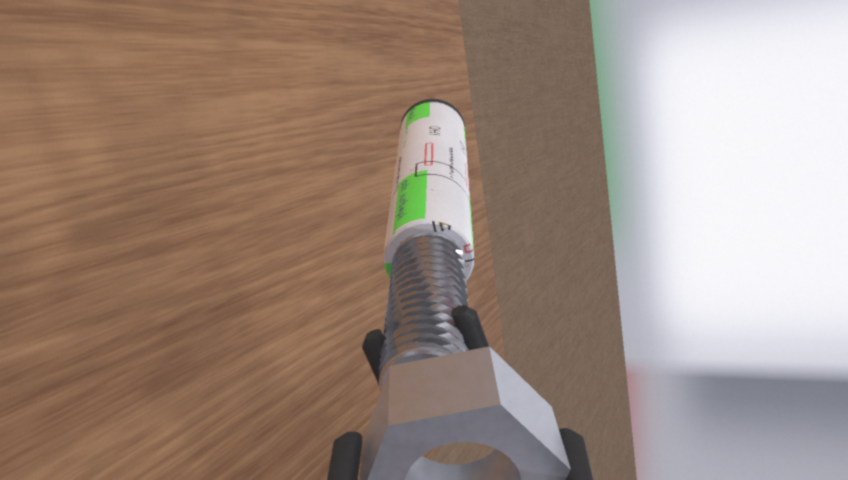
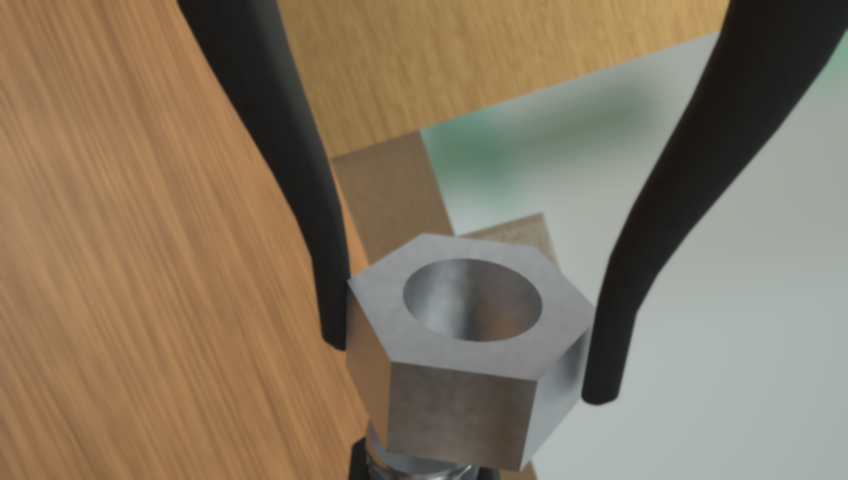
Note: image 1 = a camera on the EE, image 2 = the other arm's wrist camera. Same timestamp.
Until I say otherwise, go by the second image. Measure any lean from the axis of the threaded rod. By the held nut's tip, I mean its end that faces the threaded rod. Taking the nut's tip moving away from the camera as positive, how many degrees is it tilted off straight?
-5°
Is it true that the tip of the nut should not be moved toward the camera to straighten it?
Yes
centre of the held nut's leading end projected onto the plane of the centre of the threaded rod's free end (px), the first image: [455, 382]
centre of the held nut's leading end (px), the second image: [461, 384]
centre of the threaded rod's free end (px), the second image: [422, 428]
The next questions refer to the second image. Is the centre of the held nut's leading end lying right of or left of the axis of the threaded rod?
right
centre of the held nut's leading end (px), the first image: [456, 423]
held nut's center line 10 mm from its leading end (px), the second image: [467, 334]
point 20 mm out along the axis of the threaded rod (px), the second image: [420, 342]
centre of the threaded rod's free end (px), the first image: [425, 387]
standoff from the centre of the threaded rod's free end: 11.5 mm
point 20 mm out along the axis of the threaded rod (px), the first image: [422, 463]
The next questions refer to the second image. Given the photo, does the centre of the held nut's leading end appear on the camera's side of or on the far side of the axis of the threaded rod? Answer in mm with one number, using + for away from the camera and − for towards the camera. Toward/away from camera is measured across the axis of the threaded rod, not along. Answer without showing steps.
-0.5
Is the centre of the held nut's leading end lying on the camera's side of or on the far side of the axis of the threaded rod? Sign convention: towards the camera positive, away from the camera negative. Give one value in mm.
0.5
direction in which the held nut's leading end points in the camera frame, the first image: [-0.03, -0.41, 0.91]
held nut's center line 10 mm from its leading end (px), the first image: [459, 460]
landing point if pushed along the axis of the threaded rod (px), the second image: [460, 431]
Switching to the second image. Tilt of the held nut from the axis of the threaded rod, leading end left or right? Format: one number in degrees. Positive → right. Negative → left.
-4
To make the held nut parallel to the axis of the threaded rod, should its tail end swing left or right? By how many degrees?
4° left
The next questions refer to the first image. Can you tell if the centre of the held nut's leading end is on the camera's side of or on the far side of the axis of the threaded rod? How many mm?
1.4 mm to the camera's side
